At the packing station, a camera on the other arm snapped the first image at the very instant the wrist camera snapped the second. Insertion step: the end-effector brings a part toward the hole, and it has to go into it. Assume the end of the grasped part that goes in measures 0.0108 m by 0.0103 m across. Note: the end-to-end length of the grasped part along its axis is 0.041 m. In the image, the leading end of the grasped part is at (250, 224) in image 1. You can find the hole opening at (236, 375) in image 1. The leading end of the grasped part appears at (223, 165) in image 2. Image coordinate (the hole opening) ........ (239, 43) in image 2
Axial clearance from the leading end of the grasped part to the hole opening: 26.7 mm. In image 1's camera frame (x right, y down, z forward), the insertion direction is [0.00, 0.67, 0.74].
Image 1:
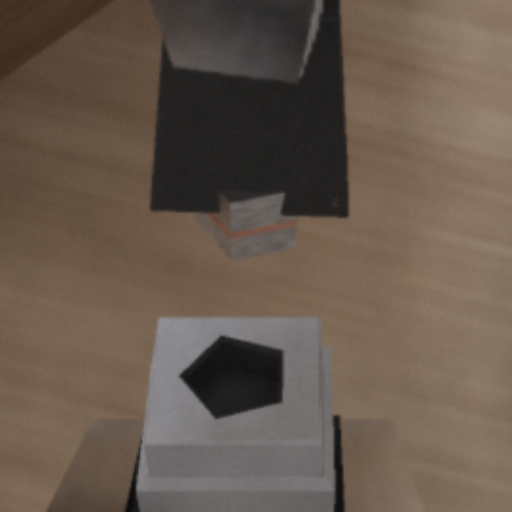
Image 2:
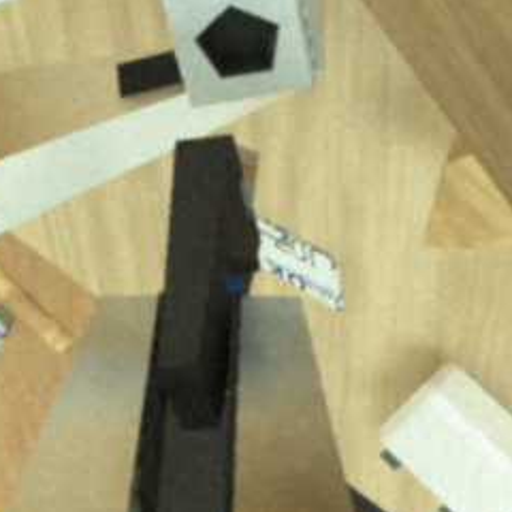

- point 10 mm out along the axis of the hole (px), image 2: (237, 80)
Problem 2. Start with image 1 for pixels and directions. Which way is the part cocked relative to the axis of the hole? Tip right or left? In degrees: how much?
left, 2°
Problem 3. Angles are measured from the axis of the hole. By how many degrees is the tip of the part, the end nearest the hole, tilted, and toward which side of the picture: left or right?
2° to the left
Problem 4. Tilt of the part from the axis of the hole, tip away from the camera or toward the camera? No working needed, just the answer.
away
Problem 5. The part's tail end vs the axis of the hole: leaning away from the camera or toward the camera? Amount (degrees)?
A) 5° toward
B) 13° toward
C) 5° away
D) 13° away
A
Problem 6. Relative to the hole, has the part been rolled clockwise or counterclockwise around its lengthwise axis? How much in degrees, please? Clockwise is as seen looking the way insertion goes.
0°
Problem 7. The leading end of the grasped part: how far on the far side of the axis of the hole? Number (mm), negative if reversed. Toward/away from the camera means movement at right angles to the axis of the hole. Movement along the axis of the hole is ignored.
-2.4
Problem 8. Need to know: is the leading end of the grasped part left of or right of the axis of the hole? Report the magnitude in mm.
right, 2.5 mm
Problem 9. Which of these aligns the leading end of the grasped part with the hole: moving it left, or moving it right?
left
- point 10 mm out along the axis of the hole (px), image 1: (232, 319)
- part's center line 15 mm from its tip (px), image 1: (251, 111)
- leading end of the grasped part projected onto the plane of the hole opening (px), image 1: (258, 389)
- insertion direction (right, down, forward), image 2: [0.00, -0.62, 0.79]
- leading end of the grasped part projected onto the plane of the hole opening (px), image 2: (229, 61)
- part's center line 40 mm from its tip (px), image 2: (189, 393)
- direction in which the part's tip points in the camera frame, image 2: [0.06, -0.66, 0.75]
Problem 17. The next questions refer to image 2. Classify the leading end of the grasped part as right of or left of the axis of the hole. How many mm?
left, 1.5 mm
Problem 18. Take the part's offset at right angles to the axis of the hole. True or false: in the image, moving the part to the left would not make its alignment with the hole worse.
False
